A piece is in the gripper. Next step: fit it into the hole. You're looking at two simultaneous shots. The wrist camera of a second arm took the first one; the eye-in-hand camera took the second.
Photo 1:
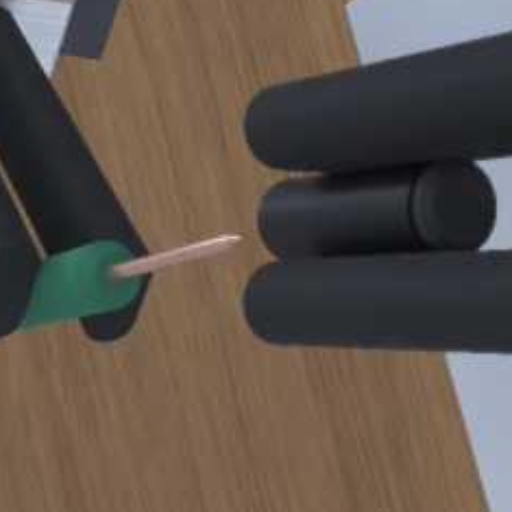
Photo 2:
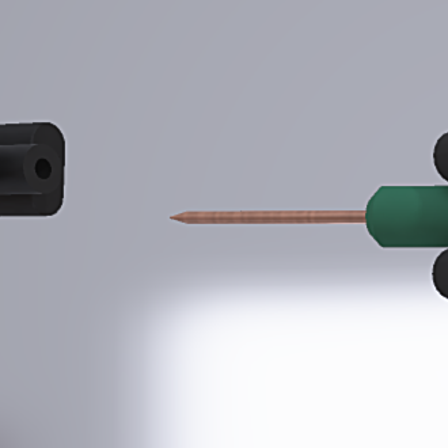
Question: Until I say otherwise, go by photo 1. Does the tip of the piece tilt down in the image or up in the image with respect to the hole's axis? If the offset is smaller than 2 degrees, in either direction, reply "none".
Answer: Up

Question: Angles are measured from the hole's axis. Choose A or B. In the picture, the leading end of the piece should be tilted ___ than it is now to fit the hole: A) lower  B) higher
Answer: A

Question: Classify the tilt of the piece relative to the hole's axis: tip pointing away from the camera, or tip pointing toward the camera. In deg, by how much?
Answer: Away, 1 degree

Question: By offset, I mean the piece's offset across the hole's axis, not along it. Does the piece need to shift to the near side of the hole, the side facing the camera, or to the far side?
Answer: near

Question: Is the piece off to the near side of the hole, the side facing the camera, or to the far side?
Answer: far
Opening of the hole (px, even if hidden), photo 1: (293, 220)
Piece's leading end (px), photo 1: (242, 238)
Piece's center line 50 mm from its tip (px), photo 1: (79, 282)
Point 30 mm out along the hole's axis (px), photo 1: (166, 232)
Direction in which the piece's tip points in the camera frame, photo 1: [0.58, -0.12, -0.81]
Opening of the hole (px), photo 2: (43, 168)
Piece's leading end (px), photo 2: (170, 217)
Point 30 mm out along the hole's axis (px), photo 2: (181, 164)
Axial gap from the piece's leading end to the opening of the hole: 0.0275 m
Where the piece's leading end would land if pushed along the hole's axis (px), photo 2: (44, 219)
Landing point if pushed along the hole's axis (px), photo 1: (364, 229)

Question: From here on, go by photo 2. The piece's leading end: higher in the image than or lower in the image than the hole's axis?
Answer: Lower

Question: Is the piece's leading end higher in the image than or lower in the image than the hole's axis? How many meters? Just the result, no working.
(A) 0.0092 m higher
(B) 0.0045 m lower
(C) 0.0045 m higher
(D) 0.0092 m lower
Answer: D
